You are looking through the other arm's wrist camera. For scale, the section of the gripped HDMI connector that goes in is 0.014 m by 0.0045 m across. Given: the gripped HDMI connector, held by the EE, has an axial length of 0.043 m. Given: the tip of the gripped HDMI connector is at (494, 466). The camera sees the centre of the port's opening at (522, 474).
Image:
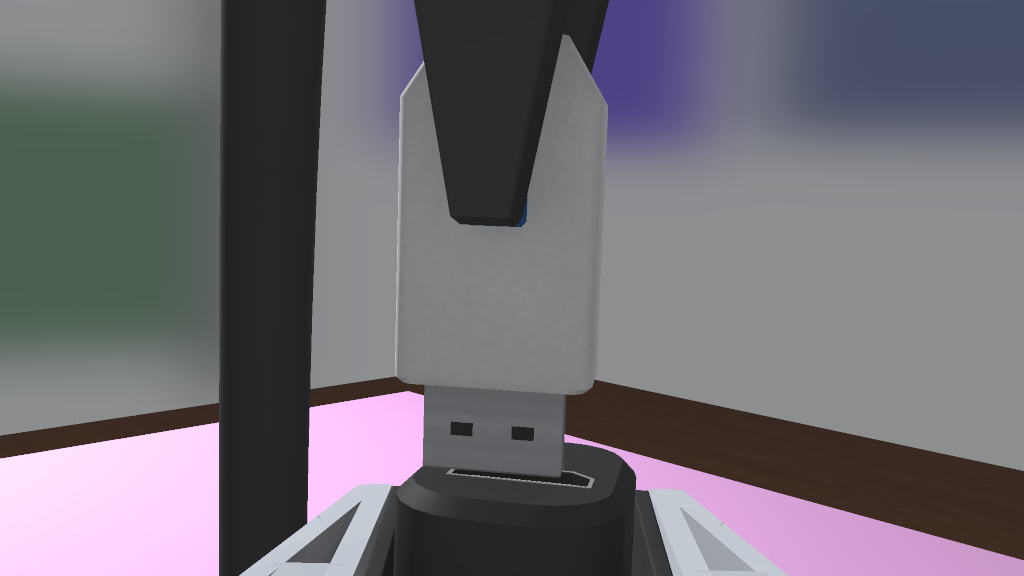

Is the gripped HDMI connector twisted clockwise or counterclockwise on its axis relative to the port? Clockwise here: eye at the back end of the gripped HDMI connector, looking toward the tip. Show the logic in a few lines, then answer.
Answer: Across its tip, its midline runs from (428, 460) to (562, 471)
Matched to the port, that would run from (428, 460) to (562, 472)
So it's rolled about 2° counterclockwise
Answer: Counterclockwise

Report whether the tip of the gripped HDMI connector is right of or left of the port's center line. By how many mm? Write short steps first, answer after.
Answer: Tip at (494, 466), port at (522, 474)
Gap along the axis ≈ 1.4 mm
Pushed straight in, it lands at (493, 480)
Its miss has a component of 28.1 px left
Scale that way ≈ 9.62 px/mm
Offset = 28.1 / 9.62 = 2.9 mm
Answer: Left, 2.9 mm

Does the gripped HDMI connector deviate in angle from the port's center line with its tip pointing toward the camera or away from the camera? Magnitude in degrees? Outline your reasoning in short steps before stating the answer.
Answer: If it were straight, the gripped HDMI connector would be seen about 75° from end-on
It's seen about 72° from end-on
Its back end leans 75 - 72 = 3° toward the camera, so its tip points away from the camera
Answer: Away, 3°

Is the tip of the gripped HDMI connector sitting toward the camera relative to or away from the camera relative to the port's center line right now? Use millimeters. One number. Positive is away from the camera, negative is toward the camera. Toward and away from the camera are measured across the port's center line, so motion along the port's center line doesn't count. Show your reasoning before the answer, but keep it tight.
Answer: Tip at (494, 466), port at (522, 474)
Gap along the axis ≈ 1.4 mm
Pushed straight in, it lands at (493, 480)
Its miss has a component of 7.3 px toward the camera
Scale that way ≈ 2.64 px/mm
Offset = 7.3 / 2.64 = 2.8 mm
Answer: -2.8

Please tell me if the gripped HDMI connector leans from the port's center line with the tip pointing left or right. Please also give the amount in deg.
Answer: Right, 1°

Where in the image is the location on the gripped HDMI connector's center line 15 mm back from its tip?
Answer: (499, 321)

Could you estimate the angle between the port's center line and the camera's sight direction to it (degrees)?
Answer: 75°

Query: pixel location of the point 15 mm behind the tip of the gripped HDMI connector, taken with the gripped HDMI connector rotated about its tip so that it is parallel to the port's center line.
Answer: (500, 320)

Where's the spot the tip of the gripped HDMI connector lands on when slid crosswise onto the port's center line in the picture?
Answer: (523, 460)

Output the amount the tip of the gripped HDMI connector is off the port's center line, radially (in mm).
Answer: 4.0 mm
